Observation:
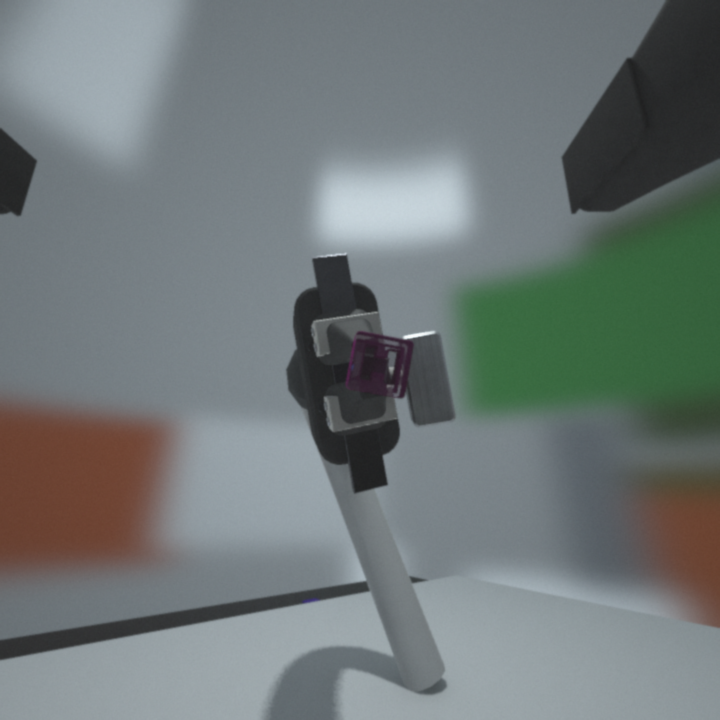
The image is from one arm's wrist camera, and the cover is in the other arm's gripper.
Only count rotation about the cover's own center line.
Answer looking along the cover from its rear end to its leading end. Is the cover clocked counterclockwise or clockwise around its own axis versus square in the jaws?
Counterclockwise
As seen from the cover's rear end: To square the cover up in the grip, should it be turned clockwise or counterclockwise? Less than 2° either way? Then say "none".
Clockwise
